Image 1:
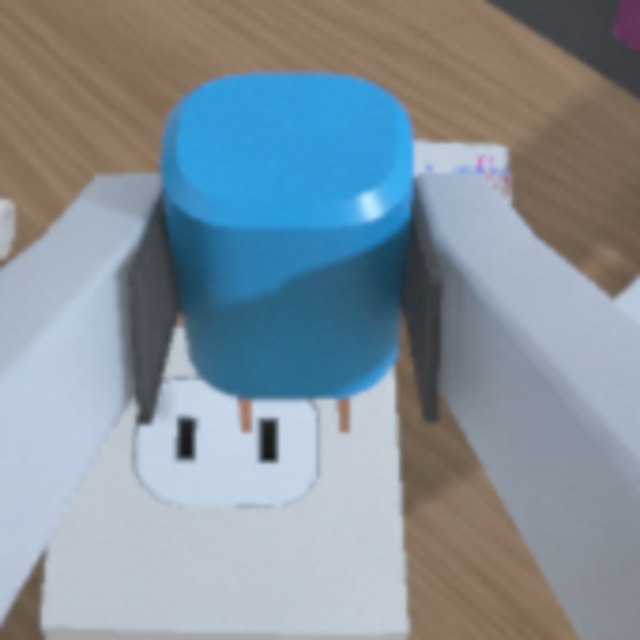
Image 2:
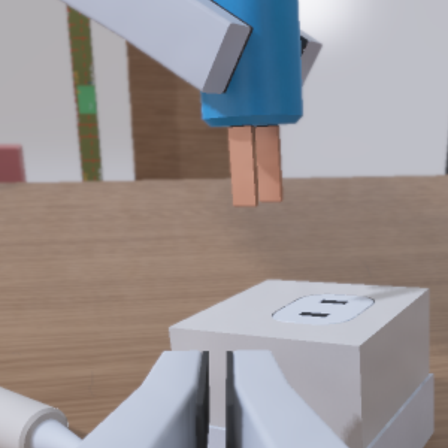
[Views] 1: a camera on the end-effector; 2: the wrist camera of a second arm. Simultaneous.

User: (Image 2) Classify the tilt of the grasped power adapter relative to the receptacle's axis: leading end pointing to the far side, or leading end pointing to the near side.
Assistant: Near side
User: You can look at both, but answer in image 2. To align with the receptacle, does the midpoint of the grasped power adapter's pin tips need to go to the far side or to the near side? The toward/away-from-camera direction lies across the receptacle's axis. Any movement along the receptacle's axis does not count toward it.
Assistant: Far side
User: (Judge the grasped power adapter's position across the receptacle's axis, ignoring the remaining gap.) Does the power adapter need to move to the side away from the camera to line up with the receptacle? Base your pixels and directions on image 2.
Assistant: Yes
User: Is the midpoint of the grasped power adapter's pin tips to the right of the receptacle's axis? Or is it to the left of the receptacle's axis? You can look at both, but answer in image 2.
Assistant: Left
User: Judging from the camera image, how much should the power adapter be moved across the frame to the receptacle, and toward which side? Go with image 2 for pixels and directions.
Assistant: 15 mm toward the right
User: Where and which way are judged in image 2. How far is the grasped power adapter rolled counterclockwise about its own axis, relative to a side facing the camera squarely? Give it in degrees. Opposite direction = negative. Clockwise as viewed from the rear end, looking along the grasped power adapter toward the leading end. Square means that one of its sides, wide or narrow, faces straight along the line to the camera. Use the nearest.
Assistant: -30
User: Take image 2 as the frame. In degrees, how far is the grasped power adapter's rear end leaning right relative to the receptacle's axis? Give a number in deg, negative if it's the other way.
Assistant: 1
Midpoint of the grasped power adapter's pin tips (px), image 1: x=295, y=413
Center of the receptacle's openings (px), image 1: x=226, y=439
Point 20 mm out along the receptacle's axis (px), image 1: x=224, y=371
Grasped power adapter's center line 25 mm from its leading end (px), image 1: x=291, y=304
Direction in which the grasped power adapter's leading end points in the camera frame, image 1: [-0.06, 0.65, 0.76]
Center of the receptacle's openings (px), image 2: x=324, y=308
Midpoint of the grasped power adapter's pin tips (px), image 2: x=259, y=204
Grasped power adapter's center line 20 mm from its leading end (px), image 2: x=254, y=120
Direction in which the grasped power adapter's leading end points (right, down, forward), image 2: [0.05, 0.95, 0.30]
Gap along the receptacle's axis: 29 mm
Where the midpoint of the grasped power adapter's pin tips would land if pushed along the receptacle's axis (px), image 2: x=267, y=314
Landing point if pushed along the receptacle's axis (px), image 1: x=290, y=509
